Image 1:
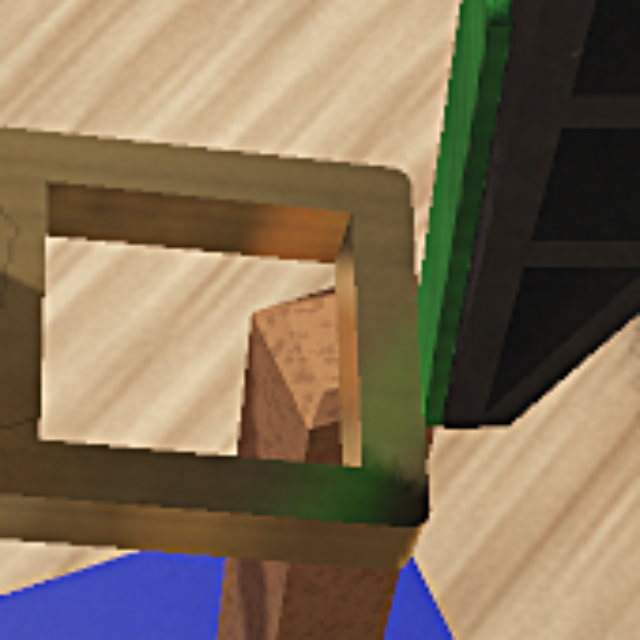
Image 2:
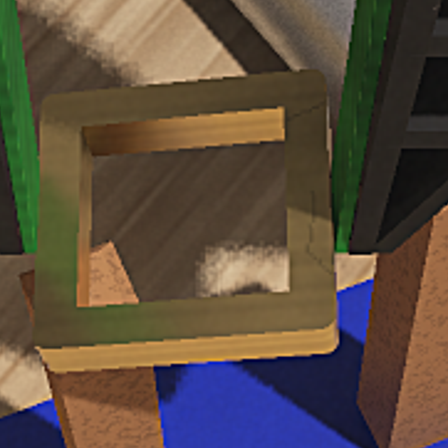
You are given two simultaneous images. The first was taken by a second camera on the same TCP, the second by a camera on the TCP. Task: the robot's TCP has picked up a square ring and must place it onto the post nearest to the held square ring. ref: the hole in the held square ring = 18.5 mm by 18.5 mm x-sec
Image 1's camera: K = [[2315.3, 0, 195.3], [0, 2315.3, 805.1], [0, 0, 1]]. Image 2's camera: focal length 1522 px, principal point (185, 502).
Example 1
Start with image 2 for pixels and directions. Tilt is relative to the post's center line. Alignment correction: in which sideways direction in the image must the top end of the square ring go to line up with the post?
Right
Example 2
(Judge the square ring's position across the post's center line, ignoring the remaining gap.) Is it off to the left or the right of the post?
right
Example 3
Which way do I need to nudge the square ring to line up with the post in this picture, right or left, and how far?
Left, 10.6 mm
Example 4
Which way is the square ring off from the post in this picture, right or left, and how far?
Right, 10.6 mm
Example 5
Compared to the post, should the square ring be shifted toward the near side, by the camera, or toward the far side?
Toward the near side, 3.0 mm.
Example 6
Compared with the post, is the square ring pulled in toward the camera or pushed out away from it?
Pushed out
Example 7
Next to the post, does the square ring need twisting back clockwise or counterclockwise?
counterclockwise
